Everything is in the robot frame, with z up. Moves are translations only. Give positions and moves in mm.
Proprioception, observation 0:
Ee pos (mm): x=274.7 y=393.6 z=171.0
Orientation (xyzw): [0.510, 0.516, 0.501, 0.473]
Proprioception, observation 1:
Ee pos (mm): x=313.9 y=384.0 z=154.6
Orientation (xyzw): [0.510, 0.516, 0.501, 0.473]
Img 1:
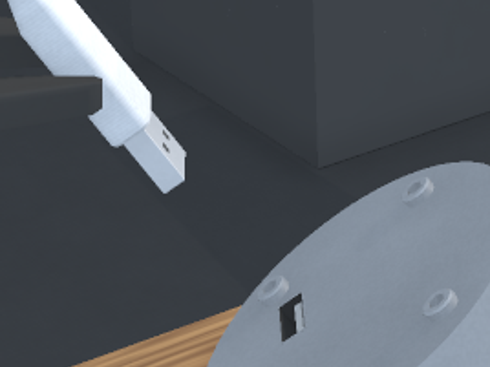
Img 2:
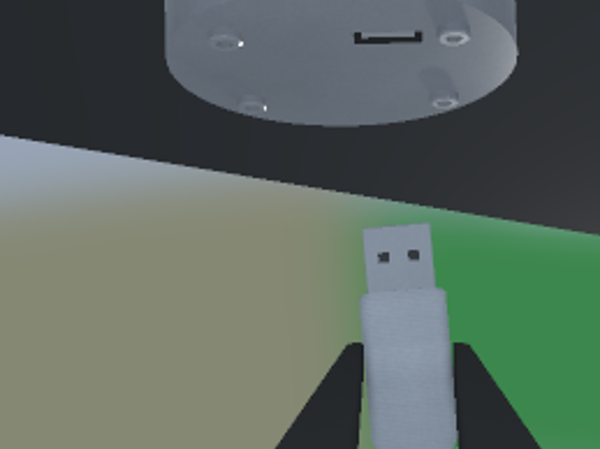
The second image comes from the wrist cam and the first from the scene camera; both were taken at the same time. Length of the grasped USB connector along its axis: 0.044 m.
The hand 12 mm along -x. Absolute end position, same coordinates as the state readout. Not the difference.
x=301.9 y=384.0 z=154.6
